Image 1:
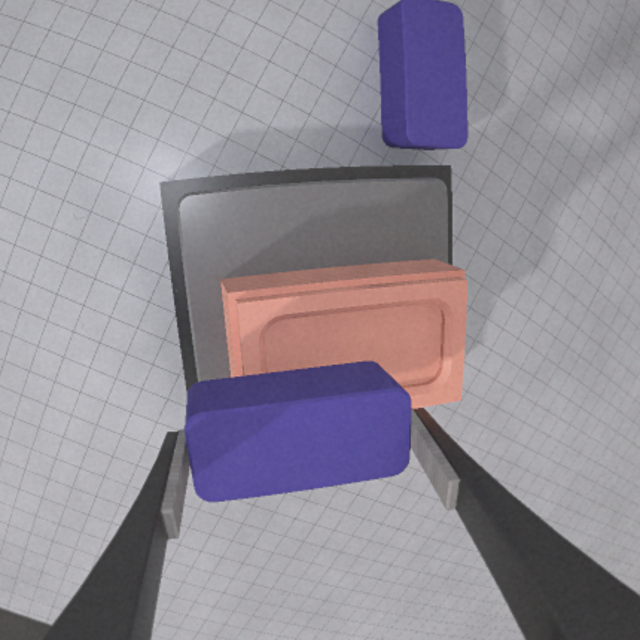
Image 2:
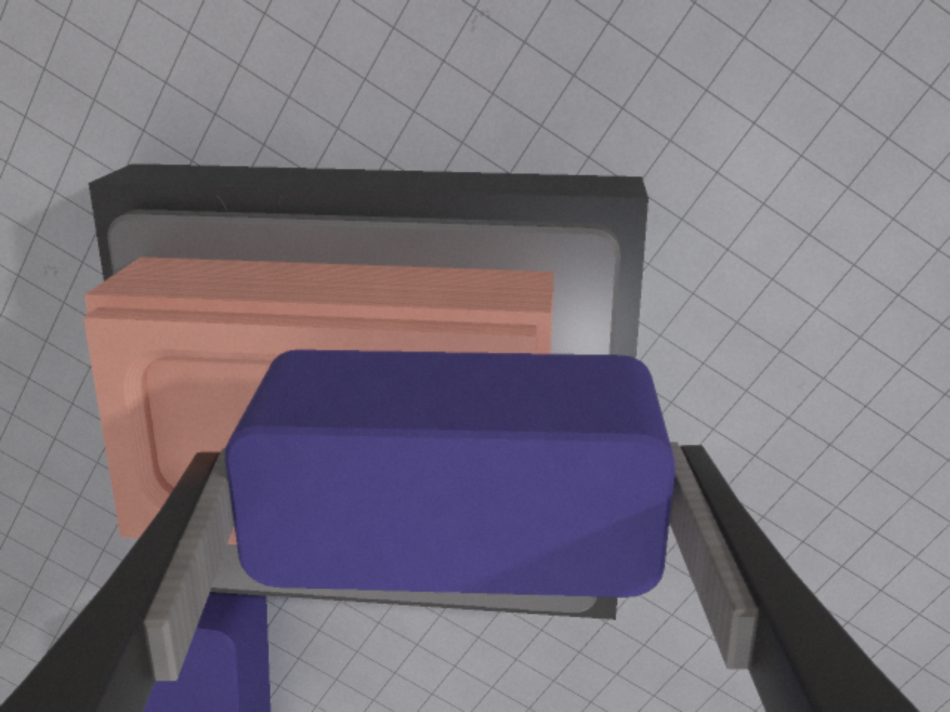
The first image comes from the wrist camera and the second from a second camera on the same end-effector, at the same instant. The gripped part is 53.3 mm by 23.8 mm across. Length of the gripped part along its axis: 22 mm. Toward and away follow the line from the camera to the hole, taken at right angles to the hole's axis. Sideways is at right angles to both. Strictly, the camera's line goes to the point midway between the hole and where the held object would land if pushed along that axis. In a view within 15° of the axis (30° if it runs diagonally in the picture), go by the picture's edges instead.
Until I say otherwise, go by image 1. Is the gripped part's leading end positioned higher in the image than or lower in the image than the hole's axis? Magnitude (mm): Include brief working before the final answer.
Leading end at (289, 411), hole at (362, 356)
Gap along the axis ≈ 9.1 mm
Pushed straight in, it lands at (282, 397)
Its miss has a component of 37.0 px toward the bottom of the picture
Scale that way ≈ 3.25 px/mm
Offset = 37.0 / 3.25 = 11.4 mm
Answer: 11.4 mm lower

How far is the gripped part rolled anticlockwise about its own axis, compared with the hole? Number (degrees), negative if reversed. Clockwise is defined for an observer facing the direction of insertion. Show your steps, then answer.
Across its leading end, its midline runs from (193, 423) to (380, 399)
Matched to the hole, that would run from (193, 422) to (380, 399)
So it's rolled about 0°
Answer: 0

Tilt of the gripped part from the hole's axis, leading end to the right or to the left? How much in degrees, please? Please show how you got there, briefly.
Leading end at (289, 411)
20 mm back along its center line: (302, 443)
If it were straight, that would be at (307, 446)
The difference has a component of 4.9 px to the left
At about 4.12 px/mm, that's 4.9 / 4.12 = 1.2 mm
Its tail end leans asin(1.2 / 20) = 3° that way, so its leading end points to the right
Answer: 3° right

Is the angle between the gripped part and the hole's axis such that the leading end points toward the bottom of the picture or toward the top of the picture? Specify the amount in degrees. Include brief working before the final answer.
Leading end at (289, 411)
20 mm back along its center line: (302, 443)
If it were straight, that would be at (307, 446)
The difference has a component of 3.3 px toward the top of the picture
At about 3.7 px/mm, that's 3.3 / 3.7 = 0.9 mm
Its tail end leans asin(0.9 / 20) = 3° that way, so its leading end points toward the bottom of the picture
Answer: 3° down
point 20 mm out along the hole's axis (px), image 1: (389, 382)
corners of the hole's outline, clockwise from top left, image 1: (264, 324), (448, 303), (444, 384), (271, 411)
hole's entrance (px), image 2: (312, 444)
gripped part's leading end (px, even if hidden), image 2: (459, 425)
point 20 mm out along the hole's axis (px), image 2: (274, 512)
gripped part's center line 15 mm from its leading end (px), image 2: (452, 484)
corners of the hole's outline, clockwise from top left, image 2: (131, 359), (490, 376), (488, 526), (153, 505)
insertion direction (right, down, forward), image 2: [0.10, -0.38, 0.92]
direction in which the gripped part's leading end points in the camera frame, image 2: [0.05, -0.43, 0.90]
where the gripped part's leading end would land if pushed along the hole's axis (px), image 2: (466, 398)

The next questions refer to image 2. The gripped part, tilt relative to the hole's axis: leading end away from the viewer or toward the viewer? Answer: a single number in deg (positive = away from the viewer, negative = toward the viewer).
-1

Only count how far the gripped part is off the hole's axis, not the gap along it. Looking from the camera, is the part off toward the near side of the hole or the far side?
Near side
